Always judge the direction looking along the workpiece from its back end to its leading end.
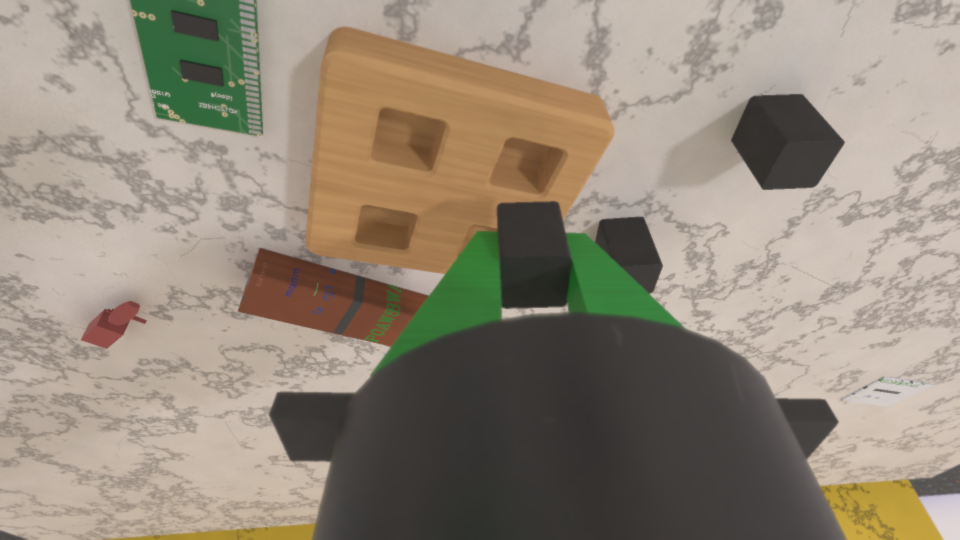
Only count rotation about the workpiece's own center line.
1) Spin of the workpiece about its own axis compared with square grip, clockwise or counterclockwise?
counterclockwise
